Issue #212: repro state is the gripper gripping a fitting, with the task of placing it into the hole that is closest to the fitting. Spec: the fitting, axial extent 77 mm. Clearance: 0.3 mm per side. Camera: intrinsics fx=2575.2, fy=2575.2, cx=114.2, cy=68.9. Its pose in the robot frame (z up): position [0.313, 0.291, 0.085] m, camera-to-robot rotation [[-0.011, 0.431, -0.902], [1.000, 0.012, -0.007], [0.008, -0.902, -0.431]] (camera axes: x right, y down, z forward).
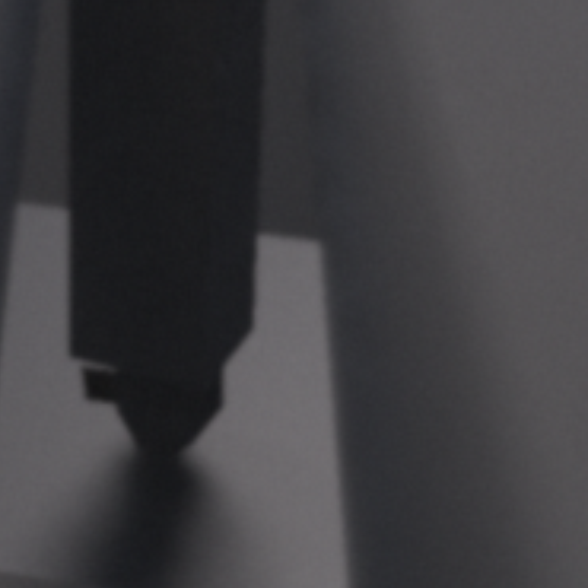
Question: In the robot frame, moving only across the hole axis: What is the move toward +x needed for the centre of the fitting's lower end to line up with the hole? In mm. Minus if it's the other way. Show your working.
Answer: Move to the right ≈ -1.5 mm, along [0.01, 1.00, 0.00]
Move further from the camera ≈ 5.6 mm, along [-1.00, 0.01, 0.00]
x: -1.5 × 0.01 + 5.6 × -1.0 = -5.6 mm
Answer: -5.6
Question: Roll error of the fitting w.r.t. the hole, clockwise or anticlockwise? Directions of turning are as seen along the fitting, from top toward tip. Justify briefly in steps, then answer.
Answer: Across its tip, its midline runs from (133, 437) to (188, 451)
Matched to the hole, that would run from (131, 439) to (189, 448)
So it's rolled about 10° clockwise
Answer: clockwise
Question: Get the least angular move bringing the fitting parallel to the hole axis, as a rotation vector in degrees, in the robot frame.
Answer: [0, 0, 0]
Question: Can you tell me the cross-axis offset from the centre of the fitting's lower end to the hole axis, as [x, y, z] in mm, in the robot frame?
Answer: [-5.6, -1.5, 0.0]
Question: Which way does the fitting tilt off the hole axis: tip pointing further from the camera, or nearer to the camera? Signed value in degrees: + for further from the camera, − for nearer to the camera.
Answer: 0
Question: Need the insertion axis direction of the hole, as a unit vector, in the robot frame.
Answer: [0.00, 0.00, -1.00]
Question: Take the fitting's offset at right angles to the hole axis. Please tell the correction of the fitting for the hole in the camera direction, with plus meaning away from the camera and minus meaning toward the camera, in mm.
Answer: +5.6 mm
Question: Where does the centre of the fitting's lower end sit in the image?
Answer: (160, 444)
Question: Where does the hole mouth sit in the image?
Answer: (131, 389)
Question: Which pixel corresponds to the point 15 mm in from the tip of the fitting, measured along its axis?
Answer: (165, 182)
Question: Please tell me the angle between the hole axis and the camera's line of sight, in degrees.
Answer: 57
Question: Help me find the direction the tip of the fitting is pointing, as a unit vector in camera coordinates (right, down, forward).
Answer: [-0.01, 0.90, 0.43]
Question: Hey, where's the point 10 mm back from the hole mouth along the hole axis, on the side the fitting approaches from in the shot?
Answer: (133, 223)
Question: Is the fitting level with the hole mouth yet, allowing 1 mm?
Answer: yes
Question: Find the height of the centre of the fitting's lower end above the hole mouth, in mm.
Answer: 0.4
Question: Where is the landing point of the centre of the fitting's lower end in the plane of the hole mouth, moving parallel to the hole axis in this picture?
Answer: (160, 449)
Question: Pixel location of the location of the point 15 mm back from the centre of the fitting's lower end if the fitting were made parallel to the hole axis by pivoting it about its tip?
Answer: (165, 182)
